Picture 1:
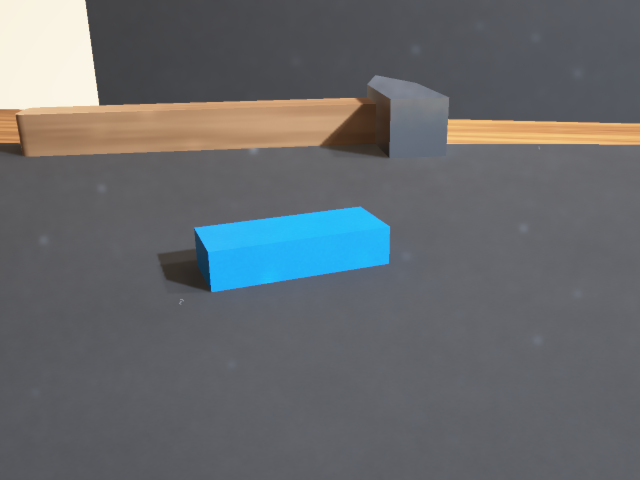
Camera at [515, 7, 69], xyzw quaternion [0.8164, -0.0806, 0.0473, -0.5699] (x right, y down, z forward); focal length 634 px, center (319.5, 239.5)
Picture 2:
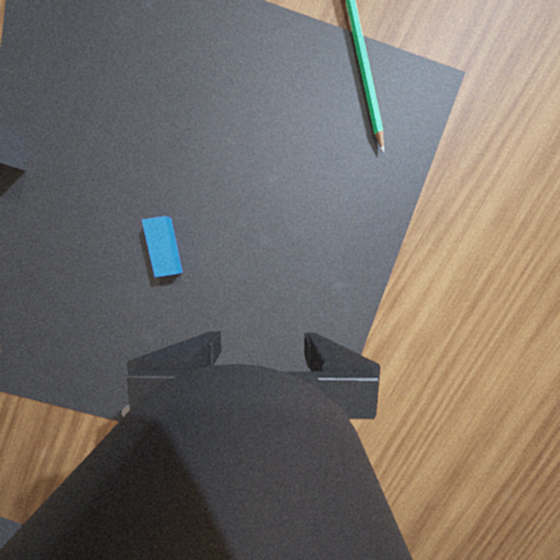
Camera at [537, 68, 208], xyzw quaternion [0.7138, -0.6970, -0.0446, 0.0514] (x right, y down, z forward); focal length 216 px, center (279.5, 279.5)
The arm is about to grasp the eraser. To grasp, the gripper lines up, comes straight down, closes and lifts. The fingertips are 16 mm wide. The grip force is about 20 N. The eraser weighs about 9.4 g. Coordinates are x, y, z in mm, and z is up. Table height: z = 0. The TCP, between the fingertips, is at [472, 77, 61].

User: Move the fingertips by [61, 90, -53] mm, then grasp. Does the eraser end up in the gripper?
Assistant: Yes.

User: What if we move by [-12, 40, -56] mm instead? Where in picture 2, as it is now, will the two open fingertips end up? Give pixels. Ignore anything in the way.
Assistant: [195, 328] and [255, 329]

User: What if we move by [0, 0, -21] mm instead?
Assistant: [228, 330] and [301, 331]

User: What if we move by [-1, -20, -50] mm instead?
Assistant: [256, 320] and [318, 321]
